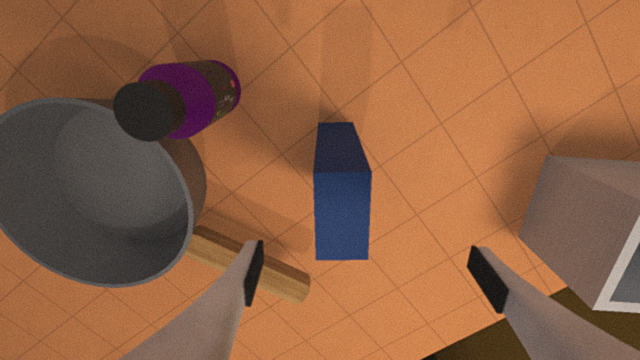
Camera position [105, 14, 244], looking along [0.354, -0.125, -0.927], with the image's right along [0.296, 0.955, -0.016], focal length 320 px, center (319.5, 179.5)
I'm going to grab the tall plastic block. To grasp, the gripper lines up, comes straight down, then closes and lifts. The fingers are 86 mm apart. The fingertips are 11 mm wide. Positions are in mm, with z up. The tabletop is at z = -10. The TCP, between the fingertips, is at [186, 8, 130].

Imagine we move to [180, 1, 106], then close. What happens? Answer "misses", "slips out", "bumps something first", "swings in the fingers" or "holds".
misses

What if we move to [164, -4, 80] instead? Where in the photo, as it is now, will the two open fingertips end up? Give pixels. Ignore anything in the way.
[247, 170] and [404, 173]

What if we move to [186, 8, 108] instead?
[271, 224] and [449, 229]

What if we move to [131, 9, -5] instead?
[272, 87] and [386, 89]

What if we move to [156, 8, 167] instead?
[203, 241] and [508, 249]

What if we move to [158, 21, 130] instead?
[271, 183] and [494, 189]

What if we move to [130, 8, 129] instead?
[209, 123] and [446, 129]
